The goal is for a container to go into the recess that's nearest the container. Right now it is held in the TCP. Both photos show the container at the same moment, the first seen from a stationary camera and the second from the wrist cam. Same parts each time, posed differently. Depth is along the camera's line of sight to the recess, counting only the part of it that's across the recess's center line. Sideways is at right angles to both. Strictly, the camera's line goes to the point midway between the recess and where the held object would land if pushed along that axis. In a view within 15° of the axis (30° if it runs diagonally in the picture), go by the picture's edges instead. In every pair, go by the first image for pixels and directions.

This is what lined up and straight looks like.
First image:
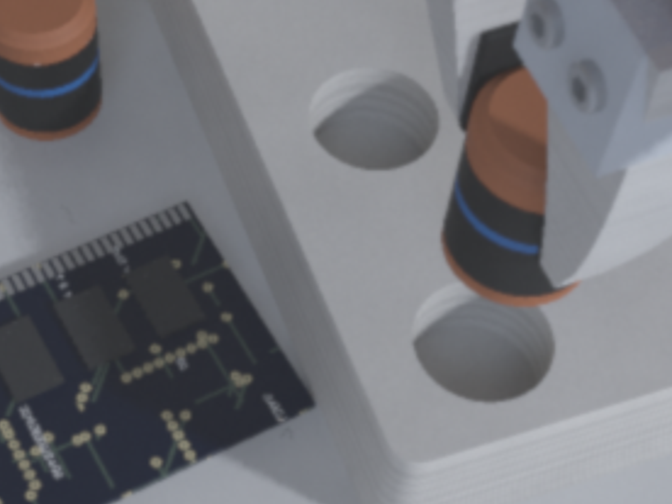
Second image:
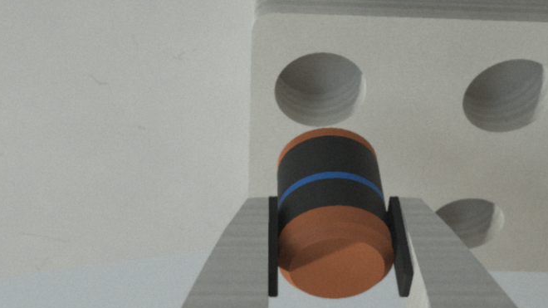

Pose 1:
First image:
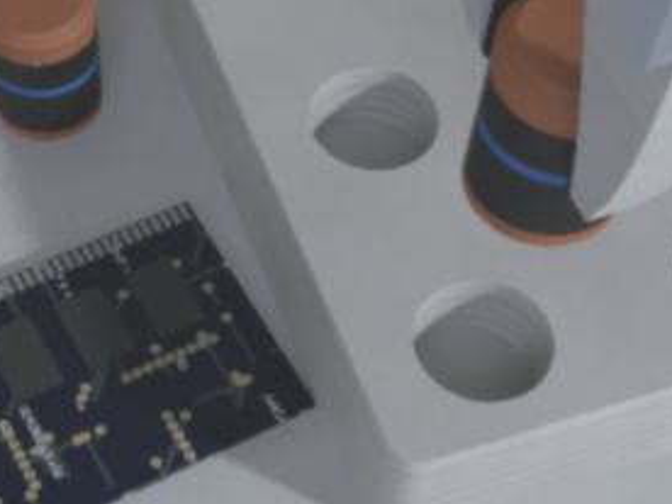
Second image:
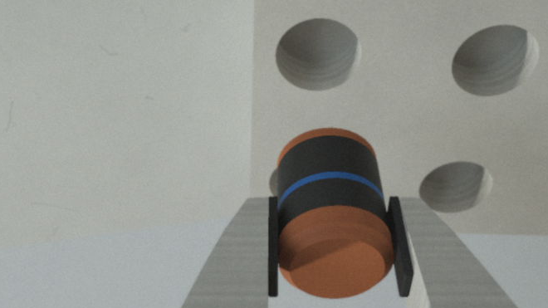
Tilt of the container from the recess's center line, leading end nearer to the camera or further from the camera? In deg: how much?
0 degrees

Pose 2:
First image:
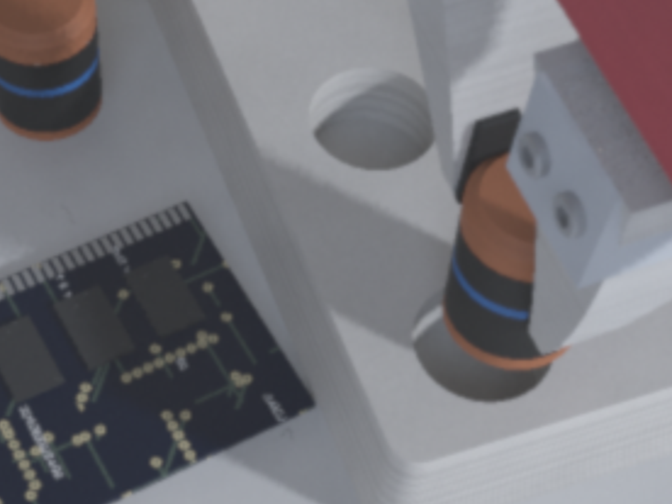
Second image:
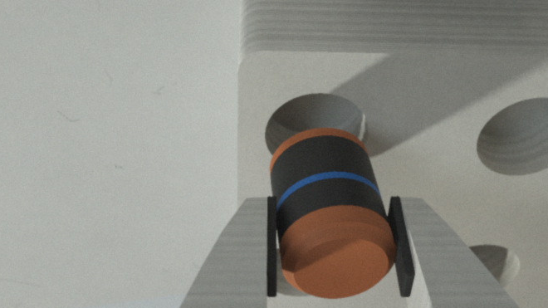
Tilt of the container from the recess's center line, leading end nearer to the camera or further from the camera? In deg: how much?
nearer, 3 degrees

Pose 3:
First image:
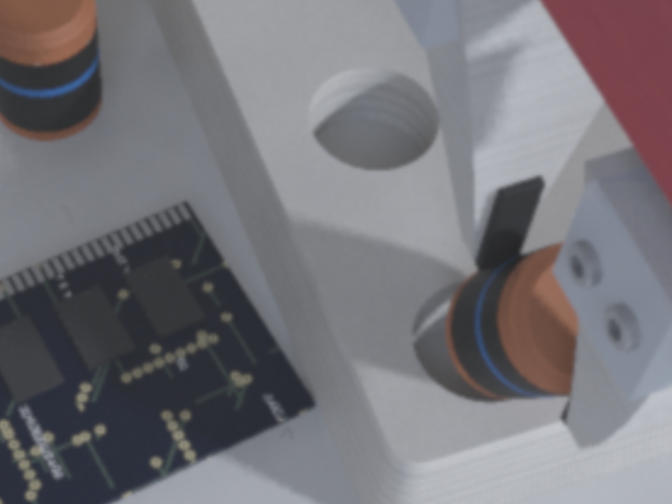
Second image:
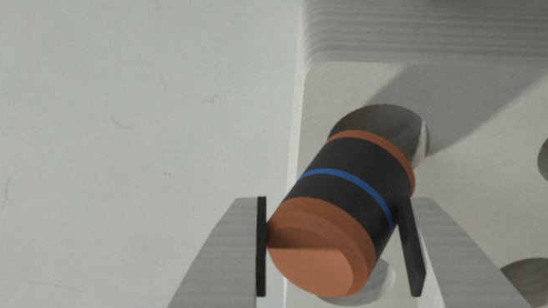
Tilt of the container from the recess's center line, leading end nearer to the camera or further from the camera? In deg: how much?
further, 22 degrees

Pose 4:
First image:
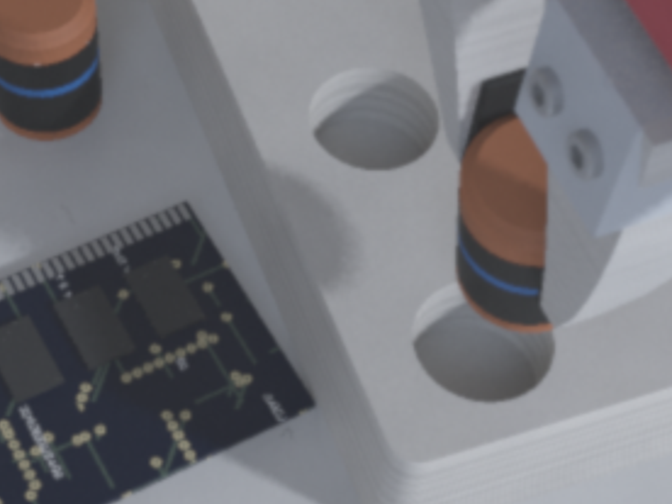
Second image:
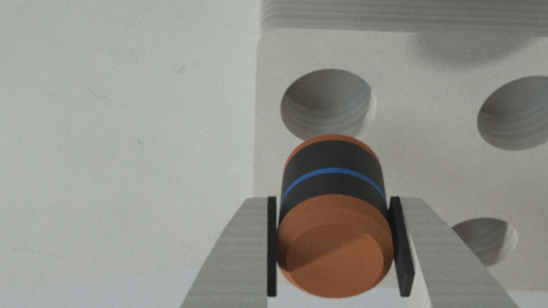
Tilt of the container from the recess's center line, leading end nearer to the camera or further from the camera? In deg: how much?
further, 10 degrees

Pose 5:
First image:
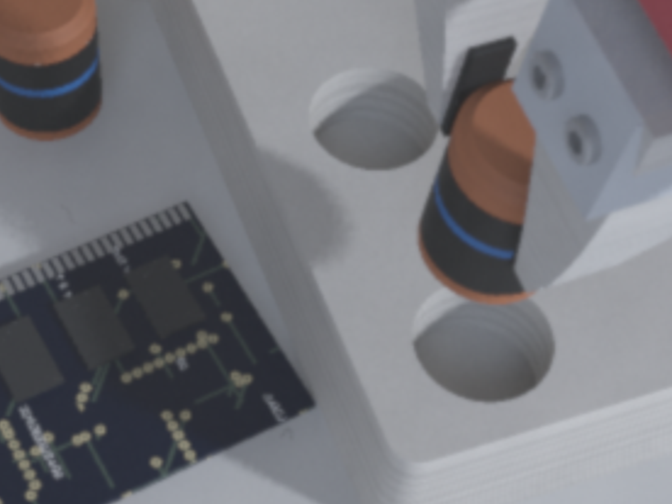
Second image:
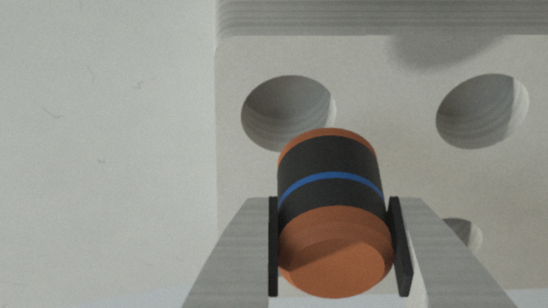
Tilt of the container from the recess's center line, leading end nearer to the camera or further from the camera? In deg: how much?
further, 2 degrees
